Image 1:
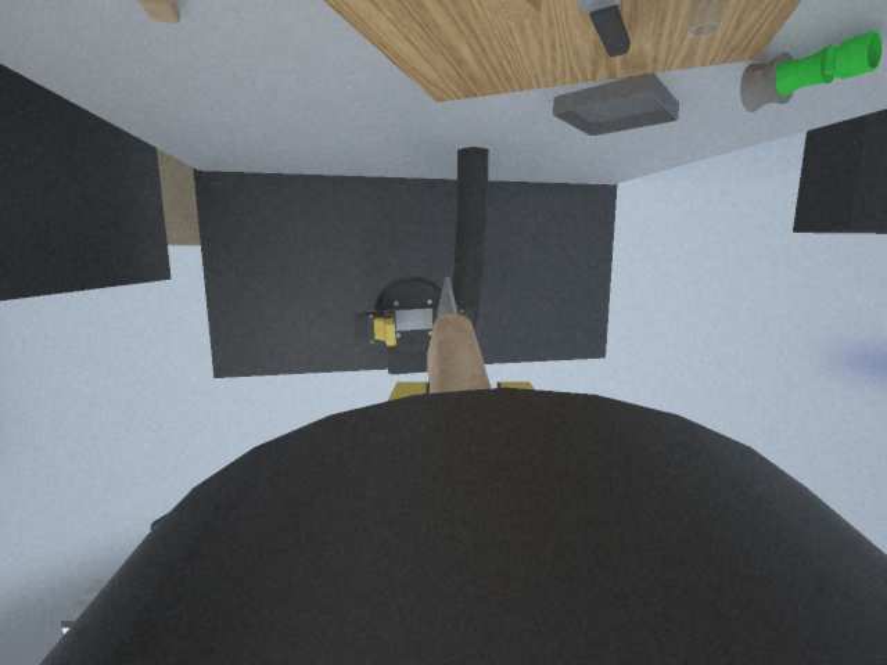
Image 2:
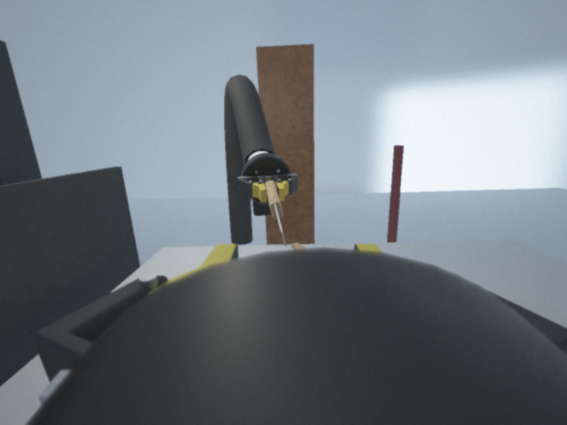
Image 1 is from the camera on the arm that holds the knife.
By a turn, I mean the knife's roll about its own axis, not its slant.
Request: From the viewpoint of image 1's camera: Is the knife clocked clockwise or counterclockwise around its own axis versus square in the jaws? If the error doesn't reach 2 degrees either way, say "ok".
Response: clockwise
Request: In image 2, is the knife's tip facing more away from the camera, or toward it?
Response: toward
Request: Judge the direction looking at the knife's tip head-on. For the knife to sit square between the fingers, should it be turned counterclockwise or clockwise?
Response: clockwise
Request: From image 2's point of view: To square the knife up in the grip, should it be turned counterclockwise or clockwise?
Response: clockwise
